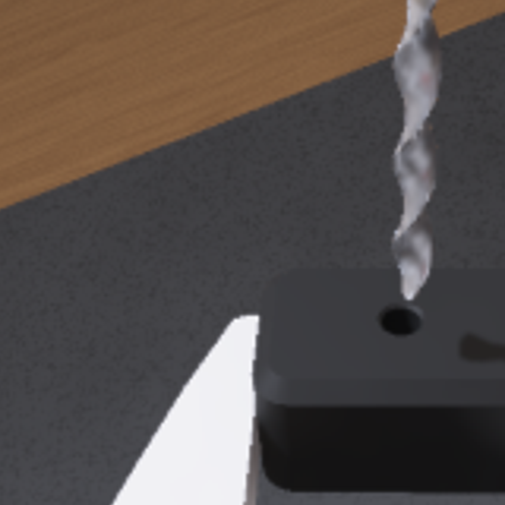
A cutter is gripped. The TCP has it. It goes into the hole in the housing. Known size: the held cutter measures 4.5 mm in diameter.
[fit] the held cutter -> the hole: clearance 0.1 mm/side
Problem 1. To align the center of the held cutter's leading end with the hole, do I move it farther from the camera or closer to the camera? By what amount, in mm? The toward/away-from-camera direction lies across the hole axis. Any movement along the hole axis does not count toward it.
4 mm farther
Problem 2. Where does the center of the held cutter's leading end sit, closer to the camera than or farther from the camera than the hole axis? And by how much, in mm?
4 mm closer
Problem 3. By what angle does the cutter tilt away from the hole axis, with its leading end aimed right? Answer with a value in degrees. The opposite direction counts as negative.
0
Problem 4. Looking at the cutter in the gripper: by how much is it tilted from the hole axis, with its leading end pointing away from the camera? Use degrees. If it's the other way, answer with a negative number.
2
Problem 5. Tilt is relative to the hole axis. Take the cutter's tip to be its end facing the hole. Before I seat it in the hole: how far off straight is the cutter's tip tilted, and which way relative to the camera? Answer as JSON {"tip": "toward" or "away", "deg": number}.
{"tip": "away", "deg": 2}
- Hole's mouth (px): [401, 319]
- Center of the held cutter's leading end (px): [411, 285]
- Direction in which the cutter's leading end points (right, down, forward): [0.01, 0.72, 0.69]
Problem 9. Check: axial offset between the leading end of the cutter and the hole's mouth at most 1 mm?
No
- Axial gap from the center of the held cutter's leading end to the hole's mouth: 9 mm
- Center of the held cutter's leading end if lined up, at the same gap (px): [402, 262]
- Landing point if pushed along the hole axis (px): [410, 342]
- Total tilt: 2°
